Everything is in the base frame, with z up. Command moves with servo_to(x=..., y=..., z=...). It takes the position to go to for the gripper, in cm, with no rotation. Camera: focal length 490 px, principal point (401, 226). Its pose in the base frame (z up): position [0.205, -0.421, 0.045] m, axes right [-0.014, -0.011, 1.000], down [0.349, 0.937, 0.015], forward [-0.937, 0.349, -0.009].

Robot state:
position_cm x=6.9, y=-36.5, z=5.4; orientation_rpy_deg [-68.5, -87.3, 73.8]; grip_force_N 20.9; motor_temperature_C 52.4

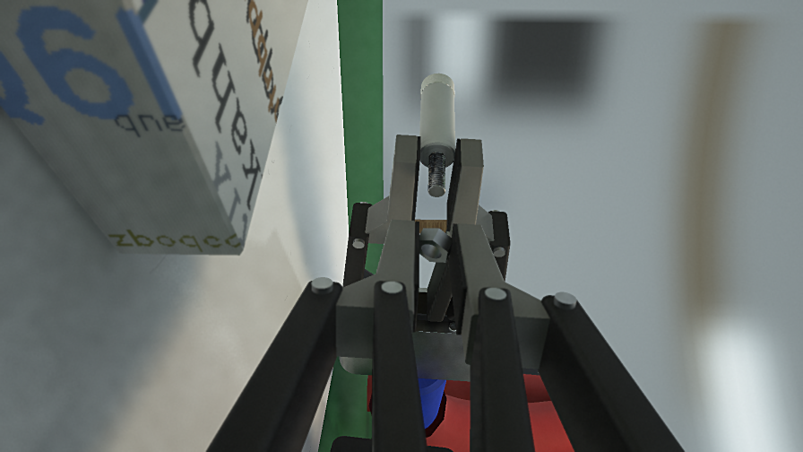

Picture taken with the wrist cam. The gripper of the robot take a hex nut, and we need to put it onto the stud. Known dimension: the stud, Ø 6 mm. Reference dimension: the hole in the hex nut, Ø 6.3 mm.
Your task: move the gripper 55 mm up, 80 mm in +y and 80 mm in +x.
servo_to(x=14.9, y=-28.5, z=10.9)
